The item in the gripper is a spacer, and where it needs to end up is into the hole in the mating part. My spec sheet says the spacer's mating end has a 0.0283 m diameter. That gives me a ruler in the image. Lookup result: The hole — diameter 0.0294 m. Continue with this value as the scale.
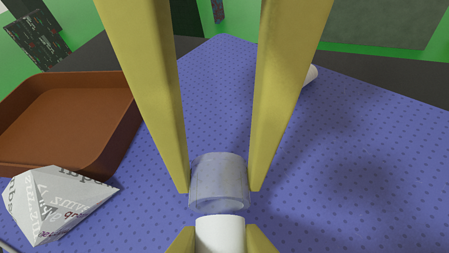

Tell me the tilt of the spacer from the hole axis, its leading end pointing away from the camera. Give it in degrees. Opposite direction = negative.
-2

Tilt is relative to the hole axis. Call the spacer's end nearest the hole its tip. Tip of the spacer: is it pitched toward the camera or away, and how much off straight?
Toward, 2°

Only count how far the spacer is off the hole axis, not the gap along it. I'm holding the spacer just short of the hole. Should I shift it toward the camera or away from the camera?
I should shift it away from the camera.

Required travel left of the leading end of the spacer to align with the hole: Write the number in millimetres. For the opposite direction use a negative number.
0.2

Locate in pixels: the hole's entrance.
x=219, y=206

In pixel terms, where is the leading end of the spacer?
x=220, y=220

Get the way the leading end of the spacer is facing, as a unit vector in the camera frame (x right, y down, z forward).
[-0.03, -0.84, 0.55]

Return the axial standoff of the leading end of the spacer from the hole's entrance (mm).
8.9 mm

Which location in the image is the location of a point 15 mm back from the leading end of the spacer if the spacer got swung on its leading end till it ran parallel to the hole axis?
x=220, y=249

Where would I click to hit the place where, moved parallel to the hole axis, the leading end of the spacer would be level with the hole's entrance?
x=220, y=204

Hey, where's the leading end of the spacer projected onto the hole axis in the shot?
x=220, y=221
